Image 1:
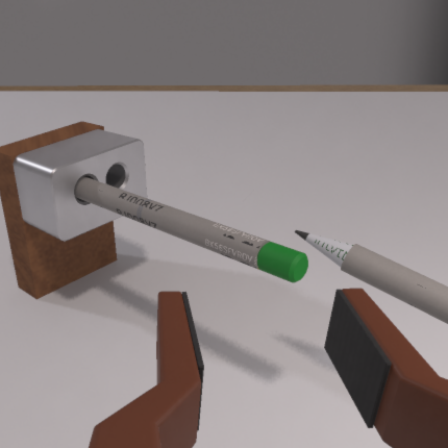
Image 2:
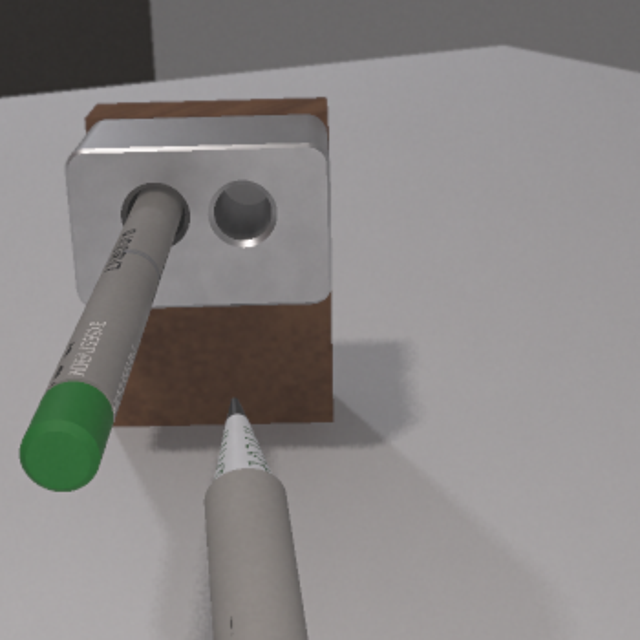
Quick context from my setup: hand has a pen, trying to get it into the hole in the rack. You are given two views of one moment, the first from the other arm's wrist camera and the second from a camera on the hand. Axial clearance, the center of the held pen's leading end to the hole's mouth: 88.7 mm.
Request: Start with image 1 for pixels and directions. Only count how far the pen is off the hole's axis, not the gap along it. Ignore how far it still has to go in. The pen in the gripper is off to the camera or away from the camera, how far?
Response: Away from the camera, 2 mm.

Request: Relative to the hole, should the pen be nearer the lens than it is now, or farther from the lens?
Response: Nearer

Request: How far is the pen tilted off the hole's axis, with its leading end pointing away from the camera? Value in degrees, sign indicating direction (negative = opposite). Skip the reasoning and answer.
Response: -12

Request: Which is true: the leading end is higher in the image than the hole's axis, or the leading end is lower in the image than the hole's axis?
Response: higher

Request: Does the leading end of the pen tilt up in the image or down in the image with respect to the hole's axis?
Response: up

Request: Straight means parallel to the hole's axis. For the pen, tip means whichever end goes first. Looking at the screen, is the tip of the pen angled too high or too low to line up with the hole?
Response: Too high
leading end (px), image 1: [295, 231]
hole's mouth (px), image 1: [117, 177]
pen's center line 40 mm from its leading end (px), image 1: [414, 289]
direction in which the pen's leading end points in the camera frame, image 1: [-0.72, -0.46, 0.53]
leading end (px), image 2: [234, 400]
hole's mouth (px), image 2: [242, 214]
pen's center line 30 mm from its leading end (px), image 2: [252, 566]
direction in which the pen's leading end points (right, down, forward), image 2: [-0.10, -0.56, 0.82]
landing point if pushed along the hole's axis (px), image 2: [256, 213]
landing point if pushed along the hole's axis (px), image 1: [122, 175]
